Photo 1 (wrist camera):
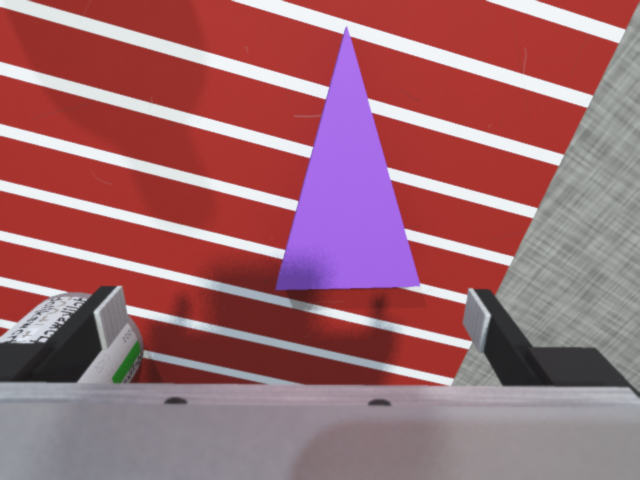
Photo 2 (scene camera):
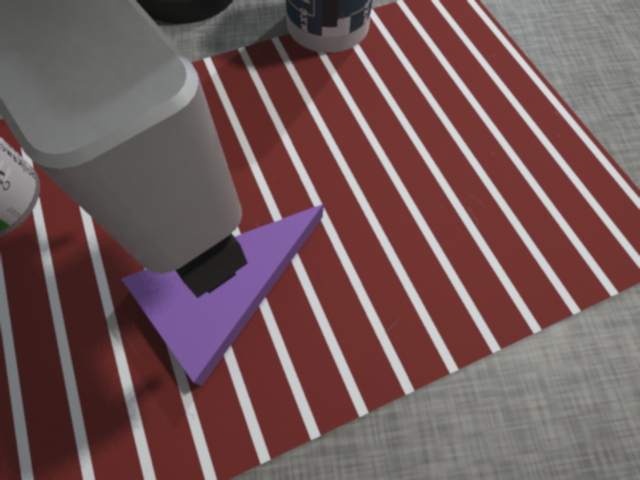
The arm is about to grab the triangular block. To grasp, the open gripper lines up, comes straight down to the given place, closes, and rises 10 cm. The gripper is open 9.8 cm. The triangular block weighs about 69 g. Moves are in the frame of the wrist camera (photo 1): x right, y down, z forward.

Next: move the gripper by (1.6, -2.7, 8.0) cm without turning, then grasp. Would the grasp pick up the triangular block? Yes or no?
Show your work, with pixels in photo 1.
Open fingertips: (236, 221) and (440, 222)
Their height above the table: 1.5 cm
Way in: clear.
The fingers overlap it by 0.3 cm from their tips.
Width at the pads: 5.4 cm
Once gripped, the pads press on it about 15° from head-on.
Weight: about 69 g
Center of mass: (346, 208), 0.5 cm horizontally from the middle of where it's gripped
The pads can hold that.
Answer: Yes

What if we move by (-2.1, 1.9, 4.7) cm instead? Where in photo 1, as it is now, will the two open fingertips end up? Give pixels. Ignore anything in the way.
(126, 334) and (371, 336)

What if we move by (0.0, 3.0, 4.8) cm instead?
(181, 358) and (423, 360)

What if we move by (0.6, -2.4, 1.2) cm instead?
(162, 222) and (471, 224)

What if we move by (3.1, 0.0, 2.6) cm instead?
(247, 292) and (527, 294)

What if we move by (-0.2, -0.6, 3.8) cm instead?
(166, 272) and (425, 274)

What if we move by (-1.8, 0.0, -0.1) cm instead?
(60, 303) and (402, 306)

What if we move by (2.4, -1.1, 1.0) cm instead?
(217, 263) and (530, 266)
